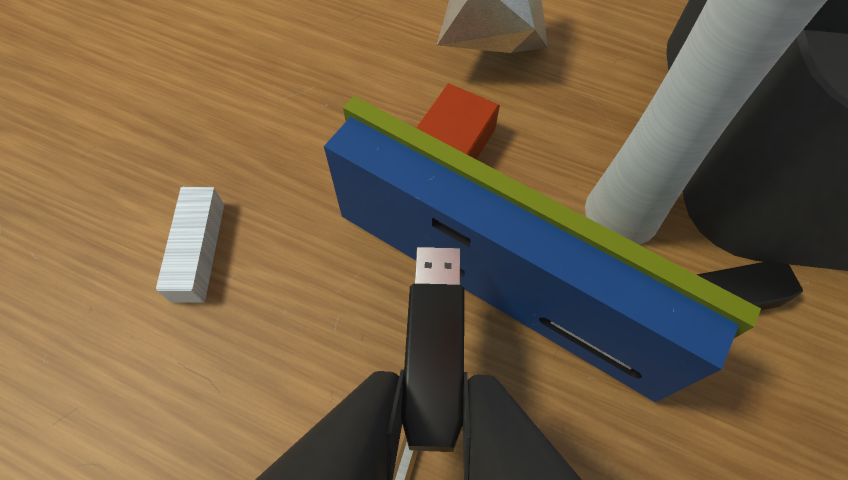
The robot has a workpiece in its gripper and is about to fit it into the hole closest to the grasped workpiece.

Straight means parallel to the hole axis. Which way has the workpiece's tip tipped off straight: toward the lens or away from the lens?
Away from the lens, by 11°.
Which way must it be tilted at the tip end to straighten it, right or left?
right
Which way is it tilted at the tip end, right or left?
left
